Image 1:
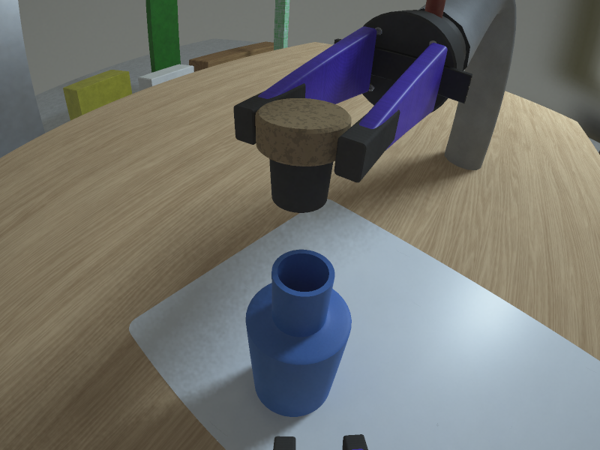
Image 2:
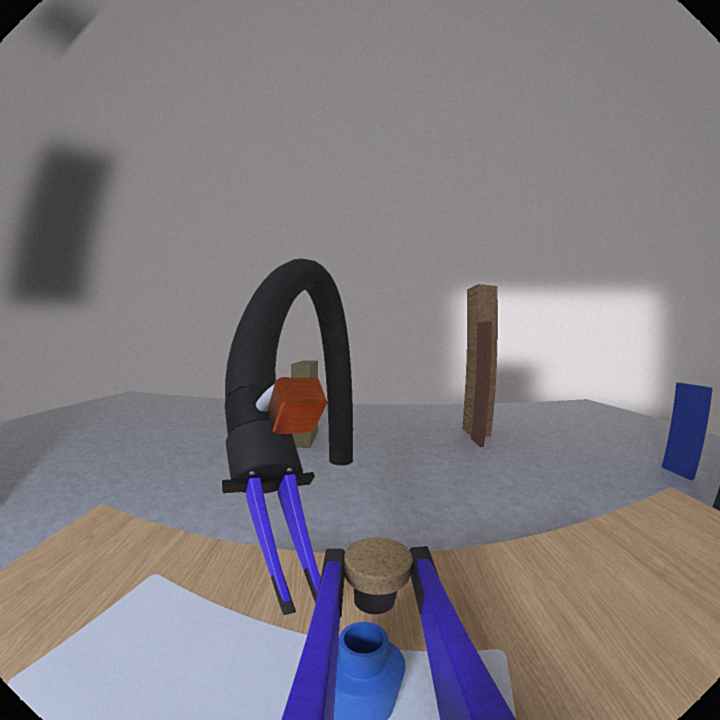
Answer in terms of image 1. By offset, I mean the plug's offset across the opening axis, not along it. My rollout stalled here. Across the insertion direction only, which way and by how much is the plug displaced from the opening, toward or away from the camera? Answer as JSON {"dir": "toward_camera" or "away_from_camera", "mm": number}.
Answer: {"dir": "away_from_camera", "mm": 1.9}

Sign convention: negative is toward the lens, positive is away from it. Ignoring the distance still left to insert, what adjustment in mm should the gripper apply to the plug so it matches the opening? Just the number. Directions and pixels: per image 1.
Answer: -1.9

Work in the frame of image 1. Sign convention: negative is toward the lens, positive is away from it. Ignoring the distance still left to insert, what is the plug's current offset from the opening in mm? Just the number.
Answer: 1.9

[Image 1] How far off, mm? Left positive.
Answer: 4.0 mm

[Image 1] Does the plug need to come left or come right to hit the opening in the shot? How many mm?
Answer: Right, 4.0 mm

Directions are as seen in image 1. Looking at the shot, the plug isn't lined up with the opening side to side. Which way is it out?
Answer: Left
